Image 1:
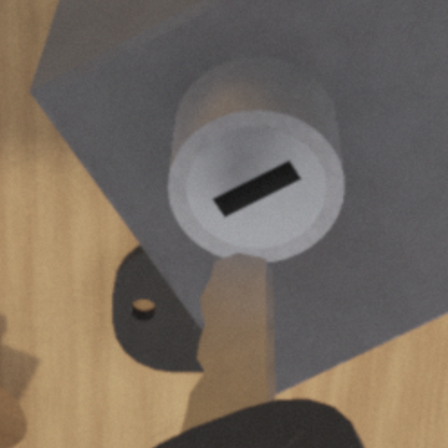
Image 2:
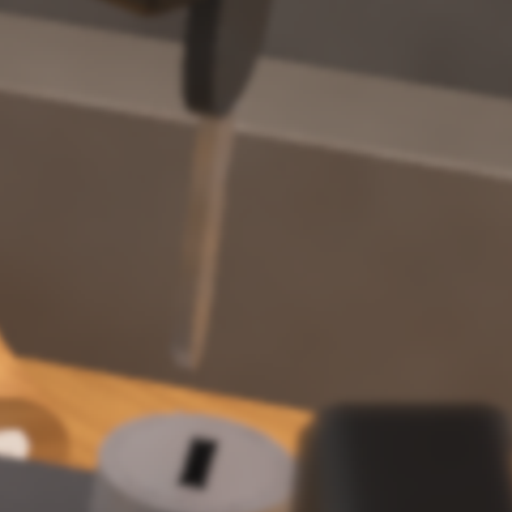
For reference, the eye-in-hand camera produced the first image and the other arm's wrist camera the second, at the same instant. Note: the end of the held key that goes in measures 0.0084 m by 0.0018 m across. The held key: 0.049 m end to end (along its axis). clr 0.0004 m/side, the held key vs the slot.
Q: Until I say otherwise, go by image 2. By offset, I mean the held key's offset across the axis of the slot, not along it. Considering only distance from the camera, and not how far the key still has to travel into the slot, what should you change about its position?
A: Move it closer to the camera
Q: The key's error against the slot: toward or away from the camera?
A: Away
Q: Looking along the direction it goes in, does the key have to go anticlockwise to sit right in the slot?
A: Yes
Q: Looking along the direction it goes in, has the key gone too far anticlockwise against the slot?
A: No
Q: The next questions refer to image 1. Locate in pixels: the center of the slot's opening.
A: [256, 188]
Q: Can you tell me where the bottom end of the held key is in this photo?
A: [230, 263]
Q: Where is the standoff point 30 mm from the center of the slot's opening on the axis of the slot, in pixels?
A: [257, 367]
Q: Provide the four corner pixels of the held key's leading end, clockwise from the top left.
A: [214, 261], [237, 252], [245, 266], [222, 275]
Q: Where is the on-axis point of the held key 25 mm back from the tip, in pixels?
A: [225, 427]
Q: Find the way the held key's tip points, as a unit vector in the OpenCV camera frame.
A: [-0.07, -0.44, 0.90]
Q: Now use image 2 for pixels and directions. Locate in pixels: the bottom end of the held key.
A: [188, 360]
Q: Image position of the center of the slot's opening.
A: [198, 463]
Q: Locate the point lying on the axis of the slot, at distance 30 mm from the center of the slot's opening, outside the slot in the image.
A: [237, 153]
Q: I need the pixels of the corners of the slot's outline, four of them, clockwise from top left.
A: [191, 436], [219, 441], [204, 491], [176, 486]
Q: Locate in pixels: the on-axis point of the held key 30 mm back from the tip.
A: [227, 52]
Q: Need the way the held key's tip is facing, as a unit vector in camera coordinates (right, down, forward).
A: [-0.12, 0.97, 0.21]
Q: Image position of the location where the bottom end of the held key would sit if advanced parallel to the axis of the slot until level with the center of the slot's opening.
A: [179, 434]
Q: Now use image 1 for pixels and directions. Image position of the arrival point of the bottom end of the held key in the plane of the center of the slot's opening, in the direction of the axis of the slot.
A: [231, 225]
